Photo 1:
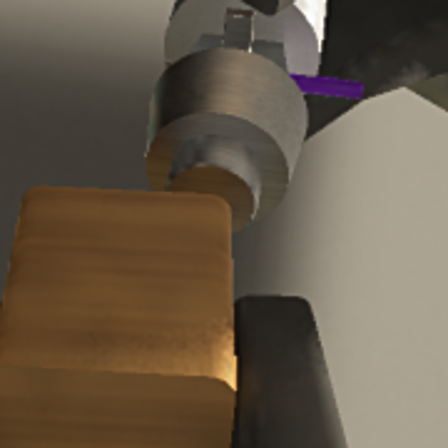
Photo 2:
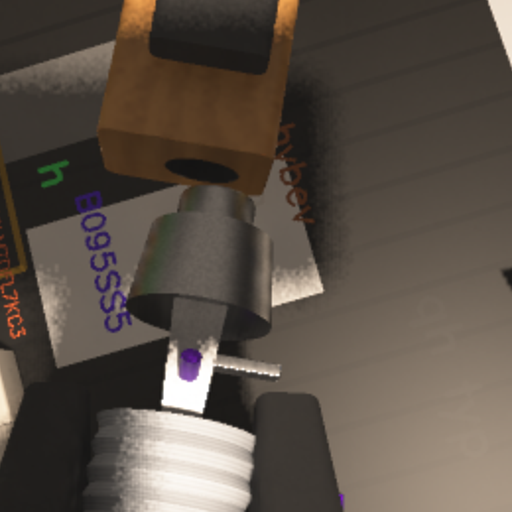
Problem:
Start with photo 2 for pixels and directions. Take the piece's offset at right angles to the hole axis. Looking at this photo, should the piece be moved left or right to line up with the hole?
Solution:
It should be moved left.
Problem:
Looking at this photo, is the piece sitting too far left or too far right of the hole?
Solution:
It's sitting too far right.
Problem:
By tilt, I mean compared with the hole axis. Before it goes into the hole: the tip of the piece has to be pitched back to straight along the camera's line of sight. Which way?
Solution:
Toward the lens
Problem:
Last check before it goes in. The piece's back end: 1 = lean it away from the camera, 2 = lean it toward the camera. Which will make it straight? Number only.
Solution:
1
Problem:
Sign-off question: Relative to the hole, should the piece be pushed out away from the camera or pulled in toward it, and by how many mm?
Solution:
Out away from the camera, 11 mm
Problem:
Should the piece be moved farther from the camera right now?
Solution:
Yes
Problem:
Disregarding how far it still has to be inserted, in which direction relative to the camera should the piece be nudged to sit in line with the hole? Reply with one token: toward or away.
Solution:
away
